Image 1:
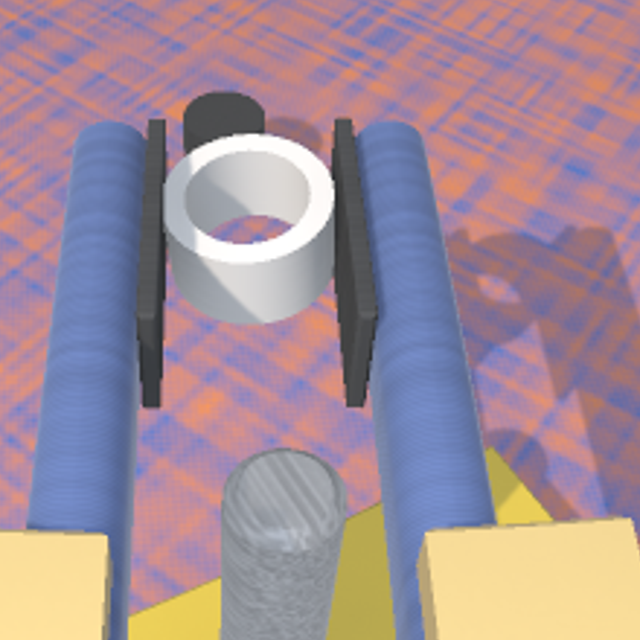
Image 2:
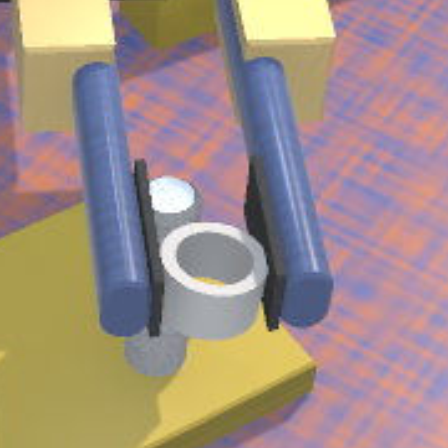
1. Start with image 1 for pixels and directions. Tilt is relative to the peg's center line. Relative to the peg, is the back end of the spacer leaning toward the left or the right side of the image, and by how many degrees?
Toward the left side, 5 degrees
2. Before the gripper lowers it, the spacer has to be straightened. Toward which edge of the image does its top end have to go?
Right
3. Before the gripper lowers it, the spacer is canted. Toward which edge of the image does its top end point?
Left
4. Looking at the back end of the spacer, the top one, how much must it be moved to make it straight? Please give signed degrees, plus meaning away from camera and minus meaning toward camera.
+5°
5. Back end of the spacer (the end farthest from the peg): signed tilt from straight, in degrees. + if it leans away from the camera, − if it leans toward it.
-5°
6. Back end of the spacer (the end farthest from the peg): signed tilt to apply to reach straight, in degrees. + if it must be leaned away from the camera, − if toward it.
5°
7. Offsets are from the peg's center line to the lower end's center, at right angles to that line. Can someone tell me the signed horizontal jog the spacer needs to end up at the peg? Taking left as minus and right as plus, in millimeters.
+5.7 mm
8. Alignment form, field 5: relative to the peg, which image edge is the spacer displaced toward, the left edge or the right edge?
Left edge
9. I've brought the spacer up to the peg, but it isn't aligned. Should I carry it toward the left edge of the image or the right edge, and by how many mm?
The right edge, 5.7 mm
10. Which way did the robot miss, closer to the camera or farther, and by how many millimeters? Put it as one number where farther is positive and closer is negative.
+35.5 mm
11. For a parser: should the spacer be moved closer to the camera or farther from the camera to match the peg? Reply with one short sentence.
It should be moved closer to the camera.
